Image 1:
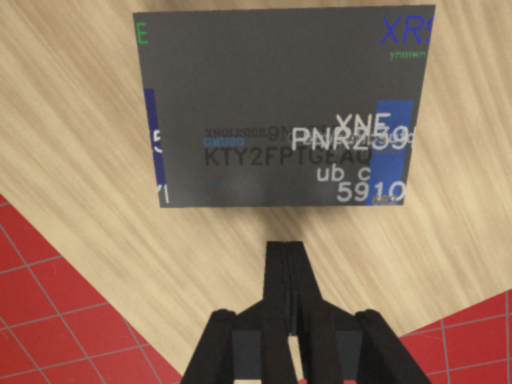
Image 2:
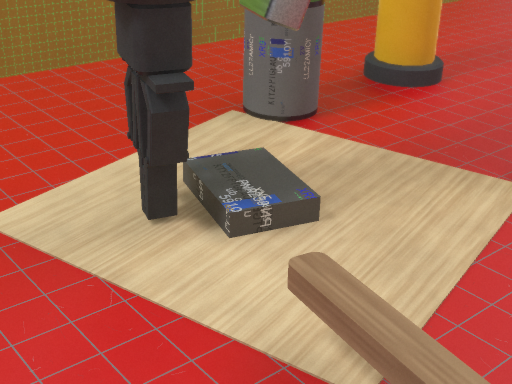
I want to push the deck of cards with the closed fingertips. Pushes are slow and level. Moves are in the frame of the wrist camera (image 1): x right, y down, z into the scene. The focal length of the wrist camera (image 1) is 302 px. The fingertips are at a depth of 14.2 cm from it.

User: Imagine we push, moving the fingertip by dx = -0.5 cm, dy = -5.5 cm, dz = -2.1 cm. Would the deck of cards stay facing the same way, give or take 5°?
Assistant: Yes.

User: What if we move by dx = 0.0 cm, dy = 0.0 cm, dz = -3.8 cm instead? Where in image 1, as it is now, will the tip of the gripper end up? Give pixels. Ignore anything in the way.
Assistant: (294, 284)
